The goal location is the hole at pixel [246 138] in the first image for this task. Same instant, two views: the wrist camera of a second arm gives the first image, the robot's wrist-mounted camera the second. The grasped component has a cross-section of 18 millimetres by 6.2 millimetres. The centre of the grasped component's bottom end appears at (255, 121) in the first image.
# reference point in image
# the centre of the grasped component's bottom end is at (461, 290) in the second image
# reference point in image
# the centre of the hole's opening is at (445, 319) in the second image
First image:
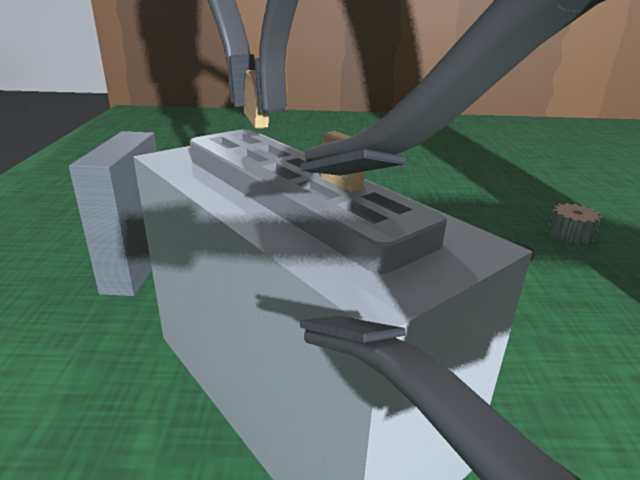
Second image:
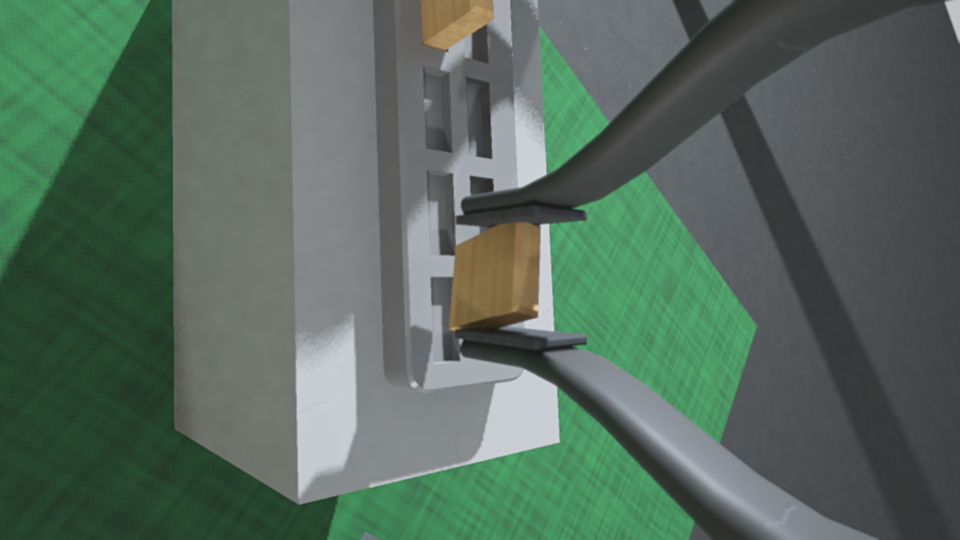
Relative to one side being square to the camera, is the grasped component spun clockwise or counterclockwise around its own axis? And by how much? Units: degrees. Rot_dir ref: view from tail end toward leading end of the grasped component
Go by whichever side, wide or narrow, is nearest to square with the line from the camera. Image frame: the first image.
Counterclockwise, 19°
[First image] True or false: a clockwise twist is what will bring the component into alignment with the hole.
False
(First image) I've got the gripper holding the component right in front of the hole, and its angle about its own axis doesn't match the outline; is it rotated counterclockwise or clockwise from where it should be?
It's rotated 14° clockwise from where it should be.
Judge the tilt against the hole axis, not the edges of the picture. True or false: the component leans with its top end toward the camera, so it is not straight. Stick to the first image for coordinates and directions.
True
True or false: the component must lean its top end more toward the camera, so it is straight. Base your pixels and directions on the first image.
False
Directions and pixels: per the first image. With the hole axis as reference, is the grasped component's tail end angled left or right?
Right
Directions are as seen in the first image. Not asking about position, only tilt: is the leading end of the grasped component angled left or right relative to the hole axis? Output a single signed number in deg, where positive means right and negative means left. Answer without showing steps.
-5
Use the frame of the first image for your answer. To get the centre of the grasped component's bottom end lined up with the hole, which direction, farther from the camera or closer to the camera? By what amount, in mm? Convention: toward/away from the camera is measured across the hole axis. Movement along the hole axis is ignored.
Farther, 4.0 mm
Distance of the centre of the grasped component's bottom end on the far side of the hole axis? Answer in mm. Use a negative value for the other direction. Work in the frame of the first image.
-4.0
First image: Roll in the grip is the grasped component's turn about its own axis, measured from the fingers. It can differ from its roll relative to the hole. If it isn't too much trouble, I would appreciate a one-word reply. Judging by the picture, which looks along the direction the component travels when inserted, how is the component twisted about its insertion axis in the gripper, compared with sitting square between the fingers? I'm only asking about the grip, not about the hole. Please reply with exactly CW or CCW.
CW
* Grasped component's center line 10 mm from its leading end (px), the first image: (256, 100)
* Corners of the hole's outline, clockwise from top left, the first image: (229, 134), (242, 132), (263, 141), (250, 144)
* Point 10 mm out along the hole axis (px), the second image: (472, 318)
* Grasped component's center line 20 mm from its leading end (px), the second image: (525, 267)
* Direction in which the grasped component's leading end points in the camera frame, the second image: [-0.60, 0.24, 0.77]
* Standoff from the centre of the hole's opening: 9.3 mm
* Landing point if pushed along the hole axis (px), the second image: (436, 292)
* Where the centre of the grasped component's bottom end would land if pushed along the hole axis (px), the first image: (256, 140)
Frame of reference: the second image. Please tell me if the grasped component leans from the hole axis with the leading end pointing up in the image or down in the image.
Down
